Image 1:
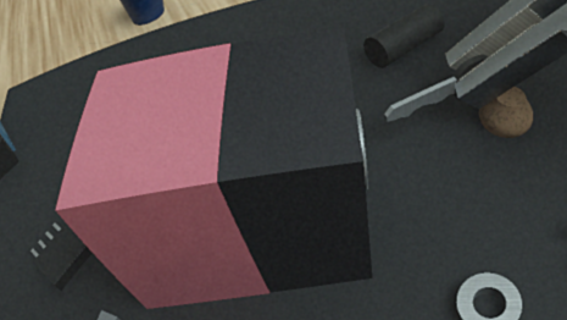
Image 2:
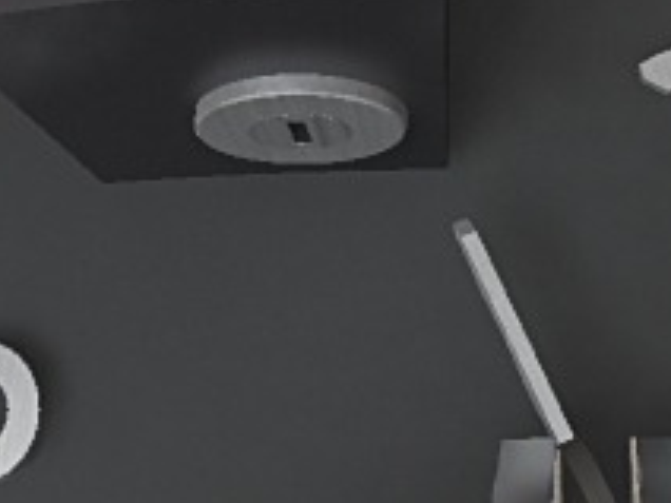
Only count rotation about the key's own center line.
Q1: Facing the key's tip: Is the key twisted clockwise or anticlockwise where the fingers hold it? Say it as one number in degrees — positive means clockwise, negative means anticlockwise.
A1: -7.5
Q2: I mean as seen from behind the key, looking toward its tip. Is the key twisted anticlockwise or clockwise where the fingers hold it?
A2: Clockwise
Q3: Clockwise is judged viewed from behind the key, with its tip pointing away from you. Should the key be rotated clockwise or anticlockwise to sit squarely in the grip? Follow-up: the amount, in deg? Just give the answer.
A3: 7.5° anticlockwise
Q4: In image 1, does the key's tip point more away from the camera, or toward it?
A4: Toward
